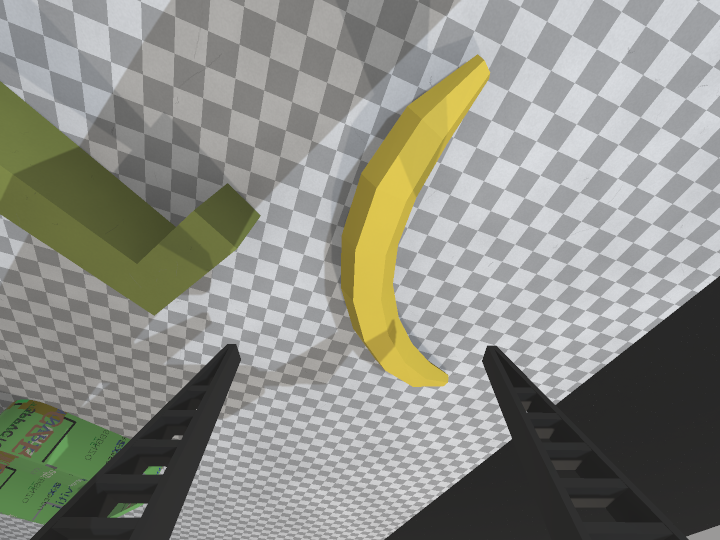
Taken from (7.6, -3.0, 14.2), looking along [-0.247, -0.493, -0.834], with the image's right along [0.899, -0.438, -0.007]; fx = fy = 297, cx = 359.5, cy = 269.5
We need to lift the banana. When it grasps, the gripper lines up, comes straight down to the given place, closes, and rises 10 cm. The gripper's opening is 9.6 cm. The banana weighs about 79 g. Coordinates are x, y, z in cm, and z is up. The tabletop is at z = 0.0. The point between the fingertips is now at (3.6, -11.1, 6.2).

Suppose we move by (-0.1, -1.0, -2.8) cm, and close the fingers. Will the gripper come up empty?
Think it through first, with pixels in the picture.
Open fingertips: (270, 320) and (466, 321)
Their height above the table: 3.4 cm
Way in: clear.
Between the pads: nothing. They close 1.0 cm short of it.
Answer: Yes

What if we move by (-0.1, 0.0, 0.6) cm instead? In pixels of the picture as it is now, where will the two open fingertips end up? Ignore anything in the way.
(230, 365) and (486, 367)

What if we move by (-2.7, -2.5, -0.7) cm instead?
(231, 389) and (433, 391)

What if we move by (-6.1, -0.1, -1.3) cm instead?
(147, 368) and (346, 369)

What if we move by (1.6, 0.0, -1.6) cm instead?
(282, 311) and (510, 312)
